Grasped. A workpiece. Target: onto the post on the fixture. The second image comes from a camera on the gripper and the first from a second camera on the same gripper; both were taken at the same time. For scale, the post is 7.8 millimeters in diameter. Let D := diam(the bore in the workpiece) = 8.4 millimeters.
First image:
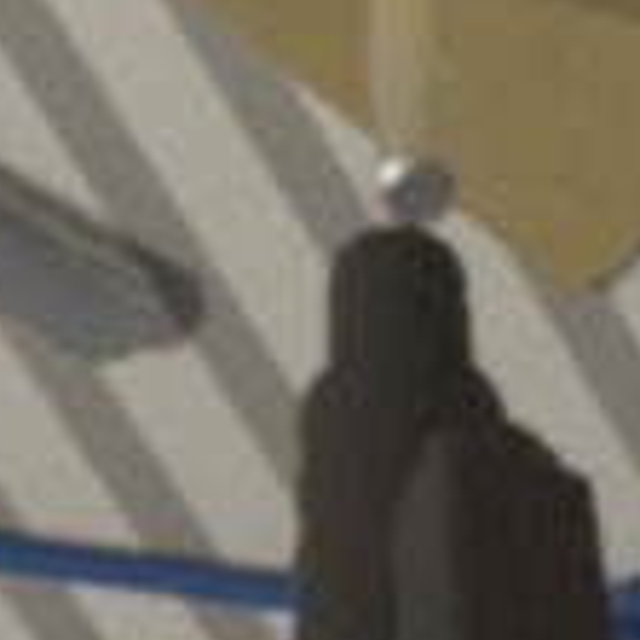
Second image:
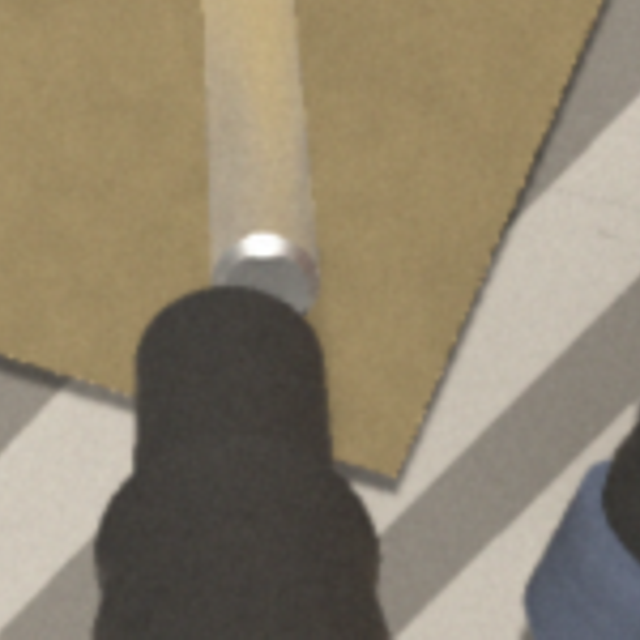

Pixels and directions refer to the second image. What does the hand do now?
Move the workpiece 2.8 mm to the right and 1.0 mm further from the camera. Then guide it straight on.
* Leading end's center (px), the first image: (397, 283)
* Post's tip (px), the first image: (415, 197)
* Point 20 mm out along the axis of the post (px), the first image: (422, 333)
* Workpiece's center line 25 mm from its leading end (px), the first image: (404, 480)
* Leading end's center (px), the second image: (229, 365)
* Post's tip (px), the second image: (266, 290)
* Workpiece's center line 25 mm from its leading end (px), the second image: (239, 625)
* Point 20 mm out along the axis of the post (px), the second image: (277, 473)
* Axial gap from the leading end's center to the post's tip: 10.0 mm
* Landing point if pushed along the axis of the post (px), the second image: (226, 278)
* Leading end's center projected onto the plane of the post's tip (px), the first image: (395, 218)
